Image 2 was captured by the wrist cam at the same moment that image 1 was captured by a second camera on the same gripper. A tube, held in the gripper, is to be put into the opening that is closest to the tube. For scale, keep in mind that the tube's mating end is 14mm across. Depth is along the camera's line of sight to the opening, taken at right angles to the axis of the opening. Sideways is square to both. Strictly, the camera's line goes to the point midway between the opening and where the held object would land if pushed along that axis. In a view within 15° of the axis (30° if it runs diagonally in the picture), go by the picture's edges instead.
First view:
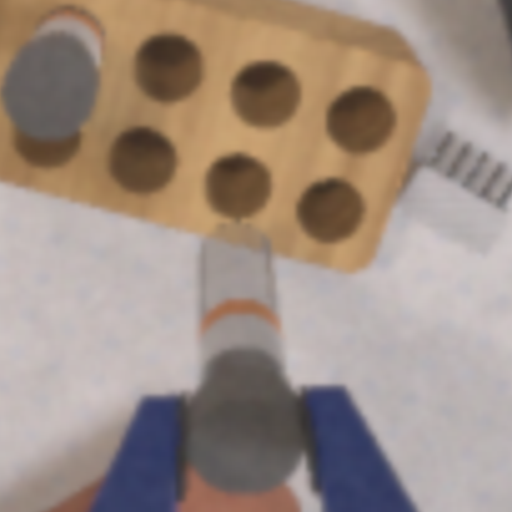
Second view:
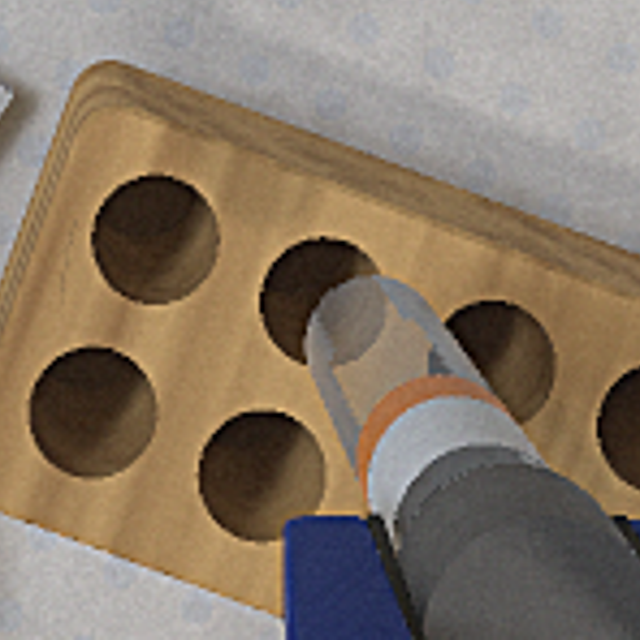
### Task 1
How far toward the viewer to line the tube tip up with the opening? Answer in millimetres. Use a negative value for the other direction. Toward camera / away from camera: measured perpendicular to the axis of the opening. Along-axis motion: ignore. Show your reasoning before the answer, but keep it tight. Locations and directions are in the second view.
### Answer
The second view: tip at (372, 343), opening at (323, 302)
The first view: tip at (235, 253), opening at (237, 186)
Let g be the gap along the axis, d the offset away from the second view's camera, and s the offset to the right in the second view
s ≈ 2.6 mm
In the second view it looks 5.6 mm out along the axis: 0.31 g + 0.95 d - 0.02 s = 5.6
In the first view it looks 12.6 mm out along the axis: 0.36 g - 0.82 d + 0.44 s = 12.6
Solving: g = 26.0 mm, d = -2.5 mm
So: -2.5
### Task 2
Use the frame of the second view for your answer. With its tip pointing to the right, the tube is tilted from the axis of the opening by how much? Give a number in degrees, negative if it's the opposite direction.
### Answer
0
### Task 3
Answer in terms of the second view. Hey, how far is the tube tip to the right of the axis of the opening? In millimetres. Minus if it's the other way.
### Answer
2.6
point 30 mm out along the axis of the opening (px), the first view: (241, 244)
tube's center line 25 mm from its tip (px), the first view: (239, 314)
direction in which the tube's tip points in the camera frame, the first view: [0.03, -0.30, 0.95]
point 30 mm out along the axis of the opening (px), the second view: (368, 392)
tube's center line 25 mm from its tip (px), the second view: (422, 429)
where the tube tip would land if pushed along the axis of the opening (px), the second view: (333, 271)
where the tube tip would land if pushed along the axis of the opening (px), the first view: (233, 202)
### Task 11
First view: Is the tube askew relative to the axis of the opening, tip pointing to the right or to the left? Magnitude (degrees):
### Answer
0°
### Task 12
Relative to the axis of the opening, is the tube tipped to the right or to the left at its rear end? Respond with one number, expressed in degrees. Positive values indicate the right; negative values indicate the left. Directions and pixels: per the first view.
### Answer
0
